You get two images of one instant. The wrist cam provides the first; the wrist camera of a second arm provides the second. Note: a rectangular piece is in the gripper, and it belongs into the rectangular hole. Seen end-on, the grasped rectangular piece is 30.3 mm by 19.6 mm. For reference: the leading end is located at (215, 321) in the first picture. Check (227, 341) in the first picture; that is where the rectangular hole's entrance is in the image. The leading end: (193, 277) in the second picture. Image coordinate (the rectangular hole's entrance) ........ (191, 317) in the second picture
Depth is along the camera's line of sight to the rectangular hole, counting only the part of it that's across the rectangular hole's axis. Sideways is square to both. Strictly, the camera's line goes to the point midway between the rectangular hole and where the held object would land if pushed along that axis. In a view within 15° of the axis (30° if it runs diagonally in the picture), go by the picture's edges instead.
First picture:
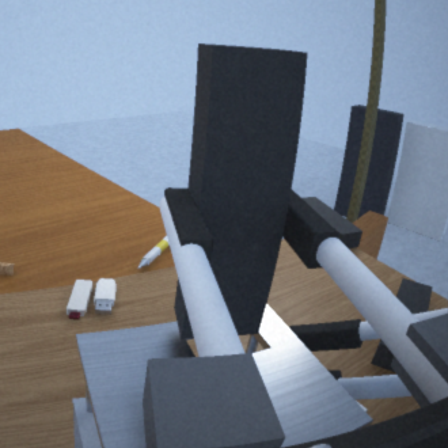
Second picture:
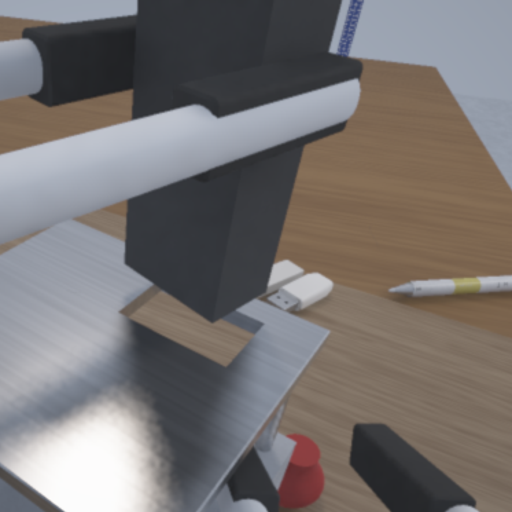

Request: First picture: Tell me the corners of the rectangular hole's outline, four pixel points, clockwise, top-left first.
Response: (182, 333), (248, 319), (272, 347), (201, 366)
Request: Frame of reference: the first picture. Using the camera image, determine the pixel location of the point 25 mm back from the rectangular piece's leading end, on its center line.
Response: (225, 268)
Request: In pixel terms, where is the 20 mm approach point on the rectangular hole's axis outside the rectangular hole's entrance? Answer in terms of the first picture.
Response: (236, 302)
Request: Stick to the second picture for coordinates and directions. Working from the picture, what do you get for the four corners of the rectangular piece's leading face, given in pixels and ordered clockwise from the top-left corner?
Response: (123, 263), (178, 240), (266, 292), (212, 323)
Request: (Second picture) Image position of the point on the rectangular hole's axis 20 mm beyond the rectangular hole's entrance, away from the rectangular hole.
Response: (202, 248)
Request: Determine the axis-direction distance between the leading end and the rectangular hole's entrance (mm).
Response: 7.3
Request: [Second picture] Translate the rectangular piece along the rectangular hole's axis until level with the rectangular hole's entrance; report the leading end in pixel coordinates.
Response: (189, 301)
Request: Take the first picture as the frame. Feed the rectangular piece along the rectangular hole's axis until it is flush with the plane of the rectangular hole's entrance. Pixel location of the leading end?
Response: (212, 334)
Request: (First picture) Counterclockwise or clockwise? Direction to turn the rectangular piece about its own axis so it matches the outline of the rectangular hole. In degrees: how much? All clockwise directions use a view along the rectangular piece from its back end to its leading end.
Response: 12° counterclockwise
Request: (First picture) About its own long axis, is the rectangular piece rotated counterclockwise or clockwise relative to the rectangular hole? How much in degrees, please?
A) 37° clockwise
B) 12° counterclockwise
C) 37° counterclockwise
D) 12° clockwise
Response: D
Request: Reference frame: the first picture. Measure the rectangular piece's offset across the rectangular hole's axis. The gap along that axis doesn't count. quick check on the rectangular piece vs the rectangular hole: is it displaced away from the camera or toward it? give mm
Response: away from the camera, 2.7 mm
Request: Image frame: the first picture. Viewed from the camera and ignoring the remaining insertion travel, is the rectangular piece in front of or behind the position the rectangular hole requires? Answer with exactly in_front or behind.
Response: behind
